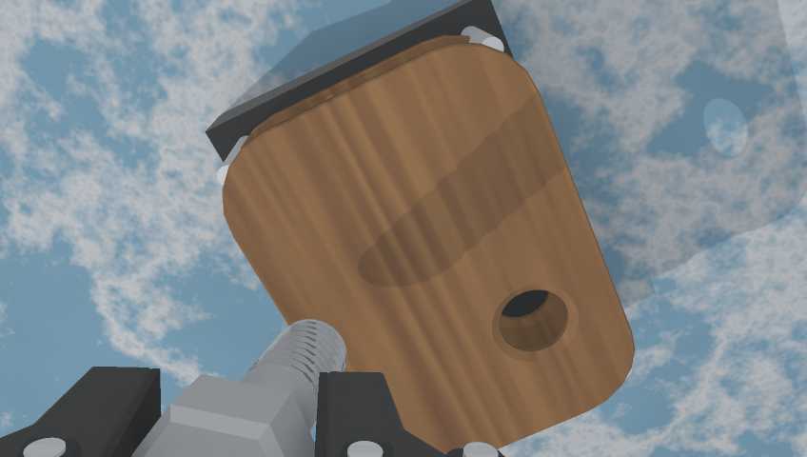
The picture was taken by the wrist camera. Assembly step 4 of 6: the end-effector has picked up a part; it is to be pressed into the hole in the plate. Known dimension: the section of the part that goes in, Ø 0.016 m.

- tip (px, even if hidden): (312, 351)
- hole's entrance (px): (535, 323)
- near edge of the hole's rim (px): (531, 293)
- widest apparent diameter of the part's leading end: 67 px
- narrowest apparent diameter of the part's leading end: 60 px
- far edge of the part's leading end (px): (318, 382)
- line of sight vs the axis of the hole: 34°
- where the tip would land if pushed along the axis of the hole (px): (315, 326)
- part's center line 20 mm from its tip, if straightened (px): (306, 410)
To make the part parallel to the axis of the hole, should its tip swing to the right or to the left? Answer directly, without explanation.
left
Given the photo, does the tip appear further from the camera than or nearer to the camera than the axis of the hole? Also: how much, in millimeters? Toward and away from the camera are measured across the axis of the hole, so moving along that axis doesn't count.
11.0 mm nearer
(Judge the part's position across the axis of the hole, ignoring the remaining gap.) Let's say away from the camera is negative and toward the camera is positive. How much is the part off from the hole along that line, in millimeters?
+11.0 mm
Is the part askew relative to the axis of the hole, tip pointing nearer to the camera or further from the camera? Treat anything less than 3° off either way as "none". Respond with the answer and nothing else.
further
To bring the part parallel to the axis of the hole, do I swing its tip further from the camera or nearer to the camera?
nearer
